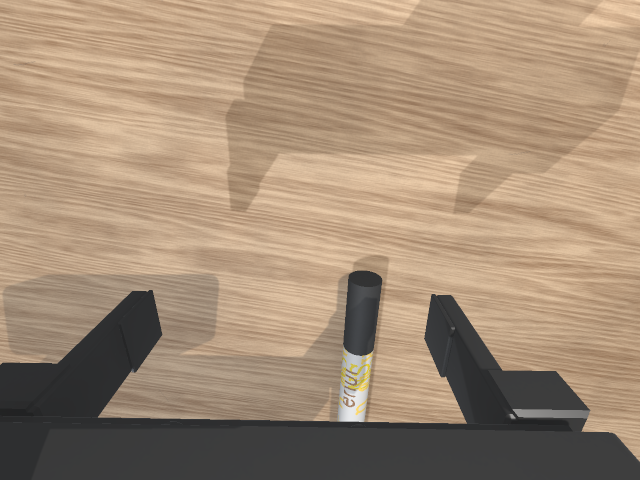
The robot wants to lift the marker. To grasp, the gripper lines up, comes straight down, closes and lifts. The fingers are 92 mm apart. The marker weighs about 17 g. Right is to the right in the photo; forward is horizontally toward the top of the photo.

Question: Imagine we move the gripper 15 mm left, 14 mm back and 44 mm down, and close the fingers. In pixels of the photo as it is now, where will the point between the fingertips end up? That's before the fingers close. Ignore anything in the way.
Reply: (270, 284)

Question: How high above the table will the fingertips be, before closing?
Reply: 9 mm

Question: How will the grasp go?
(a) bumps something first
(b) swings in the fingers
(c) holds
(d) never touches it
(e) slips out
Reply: a

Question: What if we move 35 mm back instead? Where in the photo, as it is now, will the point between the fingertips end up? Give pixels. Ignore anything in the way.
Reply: (295, 390)
